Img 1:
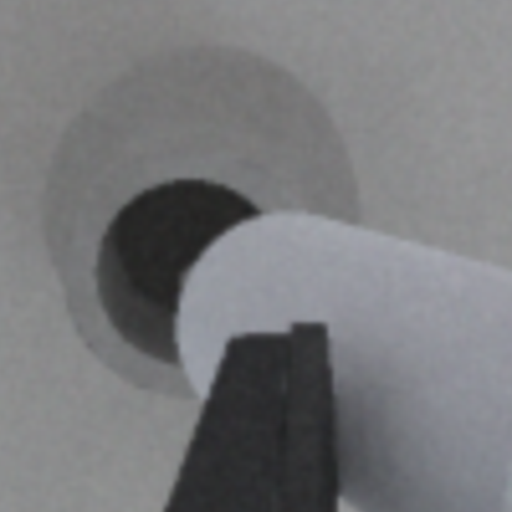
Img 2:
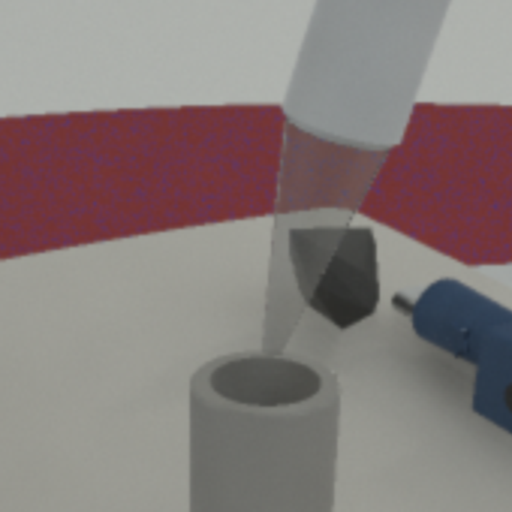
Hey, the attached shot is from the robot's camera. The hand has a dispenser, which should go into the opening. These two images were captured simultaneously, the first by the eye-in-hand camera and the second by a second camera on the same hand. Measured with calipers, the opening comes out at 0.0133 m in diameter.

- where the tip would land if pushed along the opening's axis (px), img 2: [270, 381]
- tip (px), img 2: [271, 351]
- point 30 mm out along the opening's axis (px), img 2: [280, 129]
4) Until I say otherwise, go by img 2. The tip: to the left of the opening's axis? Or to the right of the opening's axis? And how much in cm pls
right, 0.1 cm
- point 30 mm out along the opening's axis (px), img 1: [179, 332]
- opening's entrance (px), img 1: [190, 273]
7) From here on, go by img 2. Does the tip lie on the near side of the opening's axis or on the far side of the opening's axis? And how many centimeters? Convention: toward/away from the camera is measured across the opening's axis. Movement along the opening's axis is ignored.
0.0 cm
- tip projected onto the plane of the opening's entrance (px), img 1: [198, 275]
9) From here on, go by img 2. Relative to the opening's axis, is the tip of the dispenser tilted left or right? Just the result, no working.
left
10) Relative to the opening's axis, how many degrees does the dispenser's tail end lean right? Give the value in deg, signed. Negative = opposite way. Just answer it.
12
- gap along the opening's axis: 0.4 cm
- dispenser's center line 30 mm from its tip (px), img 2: [347, 105]
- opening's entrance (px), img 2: [265, 380]
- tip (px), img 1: [197, 282]
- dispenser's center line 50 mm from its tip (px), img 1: [386, 371]
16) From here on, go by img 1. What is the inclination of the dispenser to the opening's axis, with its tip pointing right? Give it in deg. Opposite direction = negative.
-12
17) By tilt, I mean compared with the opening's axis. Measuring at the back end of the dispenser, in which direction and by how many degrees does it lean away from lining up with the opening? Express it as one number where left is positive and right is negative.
-12°
